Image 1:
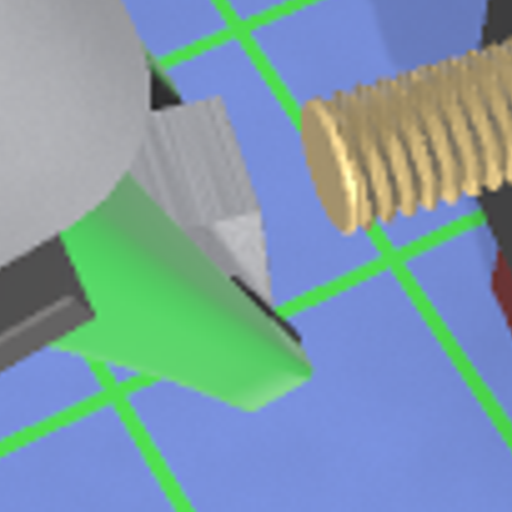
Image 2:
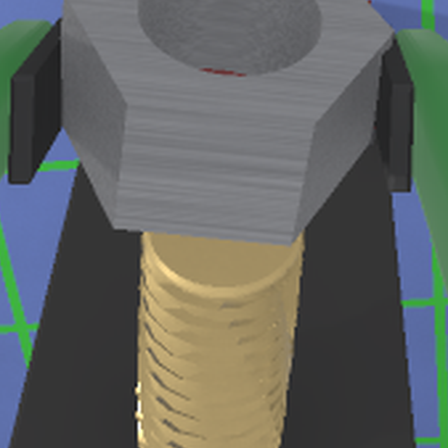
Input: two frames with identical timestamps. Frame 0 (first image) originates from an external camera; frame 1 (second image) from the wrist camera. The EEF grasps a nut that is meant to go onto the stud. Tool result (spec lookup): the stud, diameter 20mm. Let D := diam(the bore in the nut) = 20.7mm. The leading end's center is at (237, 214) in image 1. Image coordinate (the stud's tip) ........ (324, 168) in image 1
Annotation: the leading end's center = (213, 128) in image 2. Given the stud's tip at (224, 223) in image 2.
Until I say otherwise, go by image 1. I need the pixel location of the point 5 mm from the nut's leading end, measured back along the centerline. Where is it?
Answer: (202, 223)
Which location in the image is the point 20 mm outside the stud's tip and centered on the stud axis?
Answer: (186, 210)
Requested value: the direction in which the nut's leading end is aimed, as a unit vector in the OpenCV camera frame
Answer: [0.96, -0.23, 0.19]
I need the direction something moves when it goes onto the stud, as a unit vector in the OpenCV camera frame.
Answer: [0.93, -0.28, 0.22]
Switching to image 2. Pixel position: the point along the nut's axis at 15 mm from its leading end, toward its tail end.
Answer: (228, 26)
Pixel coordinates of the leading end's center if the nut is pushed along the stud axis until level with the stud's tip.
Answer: (208, 212)
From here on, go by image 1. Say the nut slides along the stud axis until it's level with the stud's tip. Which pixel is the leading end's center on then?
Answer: (328, 186)
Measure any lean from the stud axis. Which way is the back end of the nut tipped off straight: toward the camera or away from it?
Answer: The back end is tipped away from the camera.
